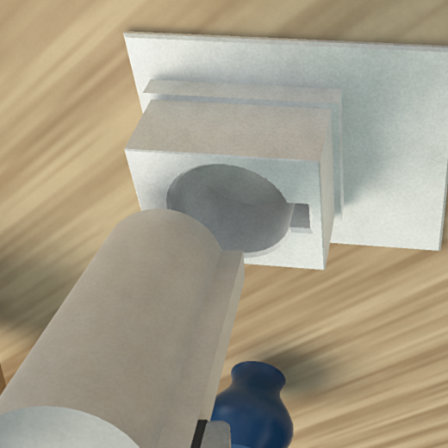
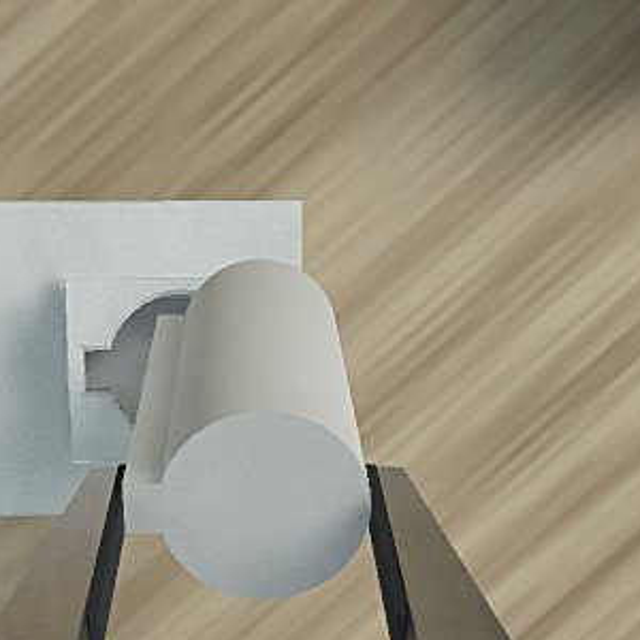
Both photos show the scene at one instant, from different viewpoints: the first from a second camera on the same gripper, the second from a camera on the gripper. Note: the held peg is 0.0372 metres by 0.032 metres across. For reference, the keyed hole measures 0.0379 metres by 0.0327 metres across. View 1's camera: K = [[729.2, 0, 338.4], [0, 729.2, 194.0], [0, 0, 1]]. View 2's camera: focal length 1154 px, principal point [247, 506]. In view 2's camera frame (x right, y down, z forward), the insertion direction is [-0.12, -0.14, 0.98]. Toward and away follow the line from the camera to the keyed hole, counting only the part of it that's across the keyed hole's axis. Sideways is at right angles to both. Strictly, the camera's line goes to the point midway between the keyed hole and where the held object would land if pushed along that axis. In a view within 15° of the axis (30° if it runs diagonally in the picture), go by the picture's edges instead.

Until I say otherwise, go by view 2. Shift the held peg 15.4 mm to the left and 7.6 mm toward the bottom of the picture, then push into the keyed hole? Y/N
No. Swing the held peg's tail end 6 deg to the right and 20 deg toward the top of the picture, pivoting on its tip. Then make that move, and guide it straight in.
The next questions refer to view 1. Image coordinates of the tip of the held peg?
[164, 264]
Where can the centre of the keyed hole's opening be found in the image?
[229, 213]
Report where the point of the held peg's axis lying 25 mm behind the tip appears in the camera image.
[140, 314]
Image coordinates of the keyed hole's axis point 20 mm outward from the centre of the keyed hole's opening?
[211, 268]
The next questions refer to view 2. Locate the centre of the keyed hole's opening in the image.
[182, 369]
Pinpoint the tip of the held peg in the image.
[259, 334]
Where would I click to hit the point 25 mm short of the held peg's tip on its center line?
[260, 378]
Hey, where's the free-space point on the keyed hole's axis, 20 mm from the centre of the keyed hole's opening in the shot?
[188, 371]
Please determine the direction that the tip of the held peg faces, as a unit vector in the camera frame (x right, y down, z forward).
[0.00, -0.47, 0.88]
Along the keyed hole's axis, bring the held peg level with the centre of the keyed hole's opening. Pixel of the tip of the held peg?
[251, 334]
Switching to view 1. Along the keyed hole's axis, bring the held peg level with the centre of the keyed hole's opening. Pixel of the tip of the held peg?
[178, 228]
